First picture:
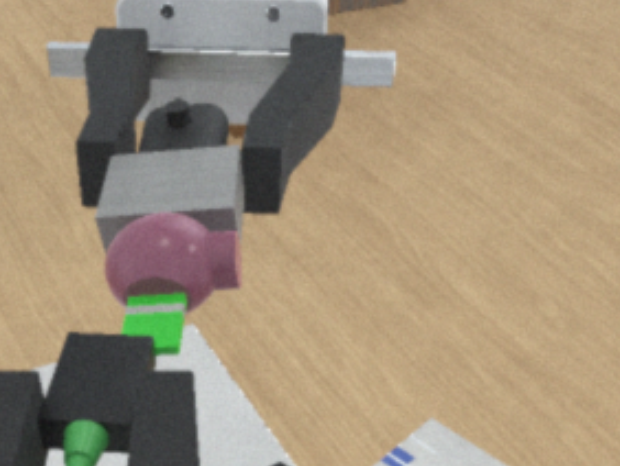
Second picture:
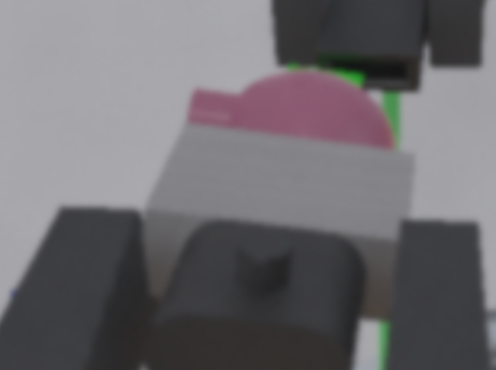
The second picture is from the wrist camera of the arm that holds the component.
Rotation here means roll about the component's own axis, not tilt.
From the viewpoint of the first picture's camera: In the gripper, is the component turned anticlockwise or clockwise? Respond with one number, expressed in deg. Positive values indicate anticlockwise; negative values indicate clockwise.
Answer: +6.5
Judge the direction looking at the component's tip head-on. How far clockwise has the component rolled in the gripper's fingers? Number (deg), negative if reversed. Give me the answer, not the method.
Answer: -6.5
